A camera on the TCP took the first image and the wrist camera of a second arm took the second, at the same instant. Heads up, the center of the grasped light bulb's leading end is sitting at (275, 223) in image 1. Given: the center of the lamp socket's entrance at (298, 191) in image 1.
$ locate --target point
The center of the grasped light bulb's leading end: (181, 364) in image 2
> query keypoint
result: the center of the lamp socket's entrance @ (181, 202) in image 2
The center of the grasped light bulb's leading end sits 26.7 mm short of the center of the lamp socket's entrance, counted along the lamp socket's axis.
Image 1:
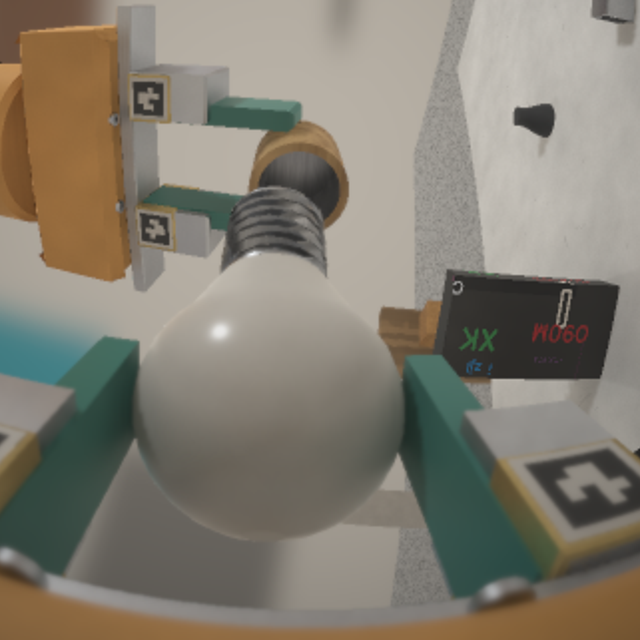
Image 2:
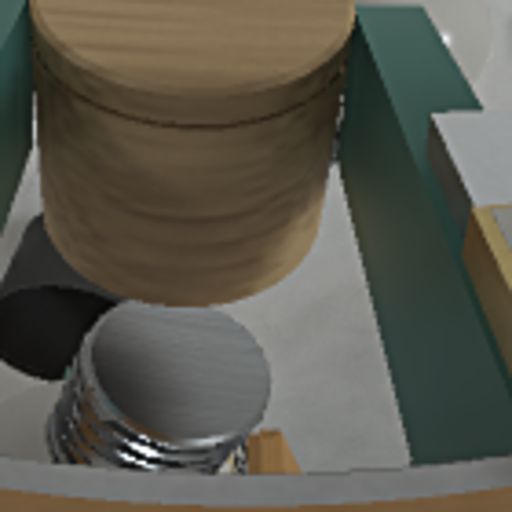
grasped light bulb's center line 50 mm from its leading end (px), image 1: (269, 382)
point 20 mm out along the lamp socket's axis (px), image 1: (299, 217)
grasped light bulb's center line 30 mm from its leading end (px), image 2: (126, 452)
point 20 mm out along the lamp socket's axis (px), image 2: (176, 299)
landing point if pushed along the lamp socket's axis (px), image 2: (189, 243)
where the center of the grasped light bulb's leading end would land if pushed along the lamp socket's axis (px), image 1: (278, 187)
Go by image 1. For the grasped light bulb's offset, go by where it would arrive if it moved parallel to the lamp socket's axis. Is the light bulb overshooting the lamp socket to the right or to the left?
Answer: left
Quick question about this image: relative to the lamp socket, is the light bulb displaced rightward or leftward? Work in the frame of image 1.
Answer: It's displaced leftward.
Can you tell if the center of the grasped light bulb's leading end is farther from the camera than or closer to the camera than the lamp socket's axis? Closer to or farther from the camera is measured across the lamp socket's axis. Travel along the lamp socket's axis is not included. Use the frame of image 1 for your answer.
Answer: closer
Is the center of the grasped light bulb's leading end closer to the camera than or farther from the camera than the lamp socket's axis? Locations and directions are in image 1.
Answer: closer
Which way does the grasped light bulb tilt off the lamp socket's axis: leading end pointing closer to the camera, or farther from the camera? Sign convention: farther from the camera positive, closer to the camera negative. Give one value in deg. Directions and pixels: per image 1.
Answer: -14
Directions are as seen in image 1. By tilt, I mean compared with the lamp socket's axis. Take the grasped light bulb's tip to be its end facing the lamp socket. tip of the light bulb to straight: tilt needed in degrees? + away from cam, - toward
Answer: +14°
